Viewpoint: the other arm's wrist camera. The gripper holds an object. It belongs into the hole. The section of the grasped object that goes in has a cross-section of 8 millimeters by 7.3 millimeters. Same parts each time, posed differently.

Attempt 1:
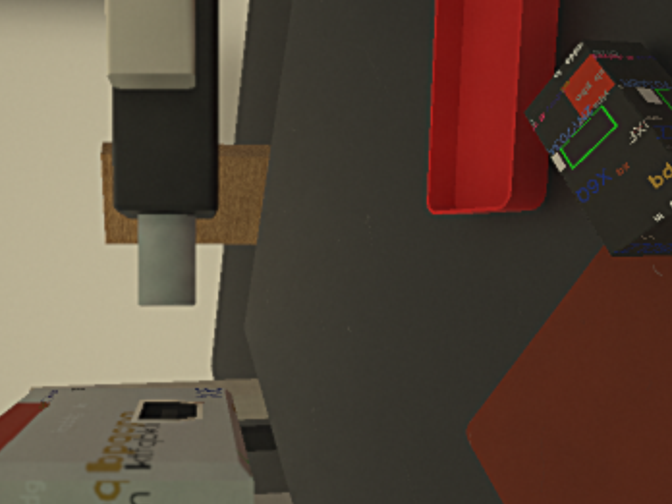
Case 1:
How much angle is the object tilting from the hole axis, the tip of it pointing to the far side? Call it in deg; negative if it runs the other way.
0
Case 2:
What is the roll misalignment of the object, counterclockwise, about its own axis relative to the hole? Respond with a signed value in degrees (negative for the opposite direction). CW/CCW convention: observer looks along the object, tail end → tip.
0
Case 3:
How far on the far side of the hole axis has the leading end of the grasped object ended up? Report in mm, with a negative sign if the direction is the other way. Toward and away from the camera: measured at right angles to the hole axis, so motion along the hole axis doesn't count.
0.0
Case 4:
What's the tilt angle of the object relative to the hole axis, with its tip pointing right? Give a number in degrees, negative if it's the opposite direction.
0
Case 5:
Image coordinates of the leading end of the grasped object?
(168, 303)

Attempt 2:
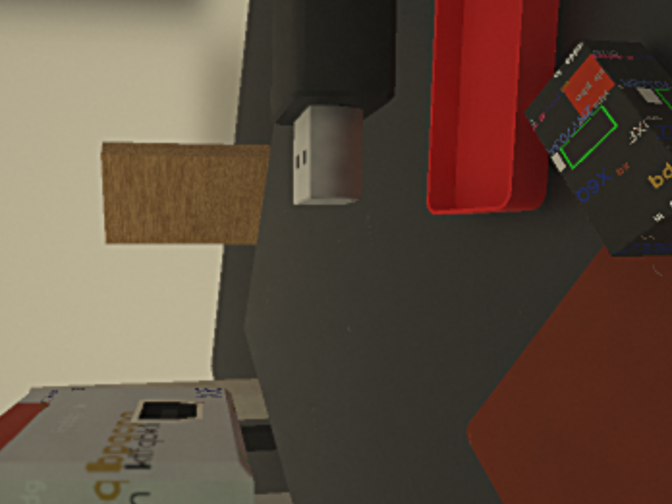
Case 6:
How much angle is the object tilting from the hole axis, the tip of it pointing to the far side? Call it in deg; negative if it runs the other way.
0
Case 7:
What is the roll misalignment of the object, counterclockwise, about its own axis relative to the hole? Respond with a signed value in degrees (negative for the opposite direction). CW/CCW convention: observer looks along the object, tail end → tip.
4
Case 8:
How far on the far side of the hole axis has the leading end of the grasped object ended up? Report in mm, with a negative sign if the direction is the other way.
3.1
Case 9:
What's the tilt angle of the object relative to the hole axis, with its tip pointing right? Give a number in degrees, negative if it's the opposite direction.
0
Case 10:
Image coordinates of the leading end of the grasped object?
(327, 202)

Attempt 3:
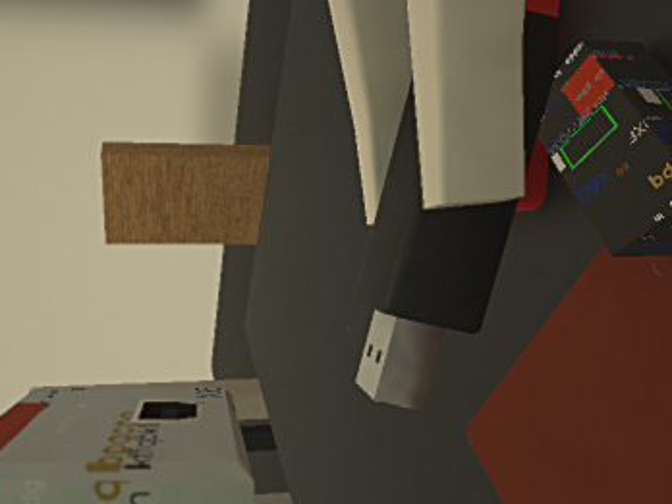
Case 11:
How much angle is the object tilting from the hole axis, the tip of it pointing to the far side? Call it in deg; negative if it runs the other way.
1
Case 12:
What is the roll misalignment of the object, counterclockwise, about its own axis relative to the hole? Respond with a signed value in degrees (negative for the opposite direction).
0
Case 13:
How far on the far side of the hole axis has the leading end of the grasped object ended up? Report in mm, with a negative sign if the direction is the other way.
8.1
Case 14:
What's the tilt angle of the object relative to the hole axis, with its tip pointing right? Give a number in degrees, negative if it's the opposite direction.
-13
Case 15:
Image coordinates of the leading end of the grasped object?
(388, 397)
